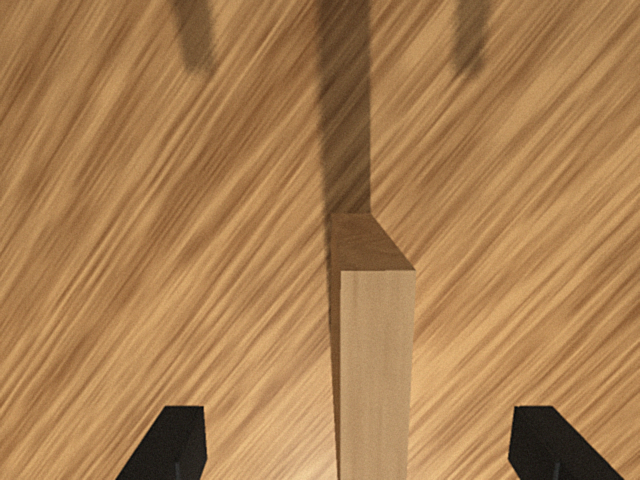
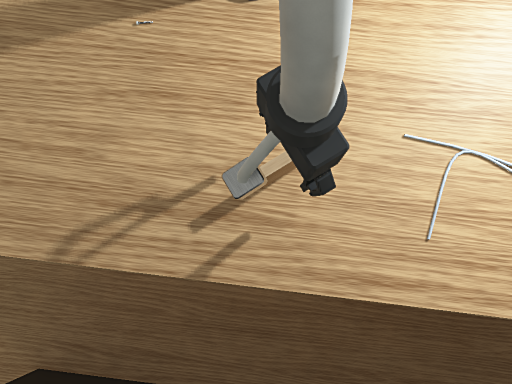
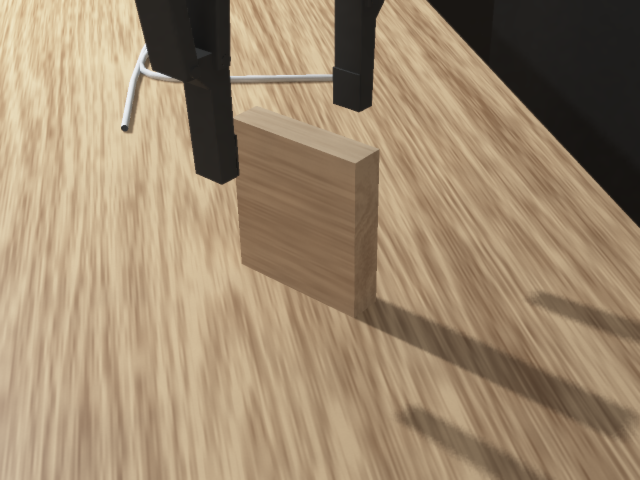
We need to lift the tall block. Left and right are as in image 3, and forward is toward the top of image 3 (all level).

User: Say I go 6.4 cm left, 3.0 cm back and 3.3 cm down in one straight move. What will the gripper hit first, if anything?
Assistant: The tall block
